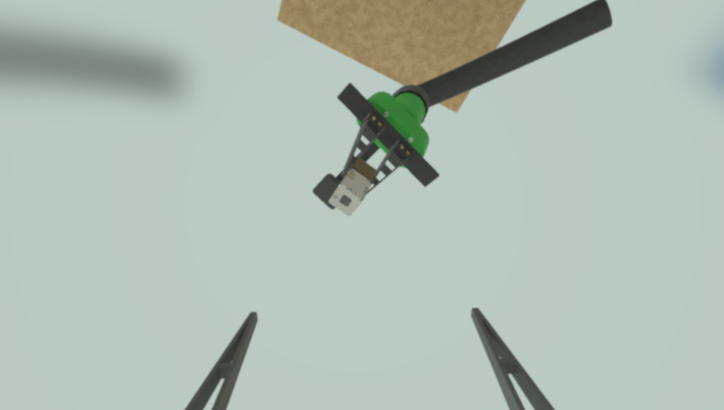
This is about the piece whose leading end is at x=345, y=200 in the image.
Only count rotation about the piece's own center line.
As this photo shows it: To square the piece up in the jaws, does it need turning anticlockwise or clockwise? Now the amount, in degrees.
Clockwise, 8.9°

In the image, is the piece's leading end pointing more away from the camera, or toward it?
Toward

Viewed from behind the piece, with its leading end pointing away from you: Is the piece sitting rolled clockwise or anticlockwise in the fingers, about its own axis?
Clockwise
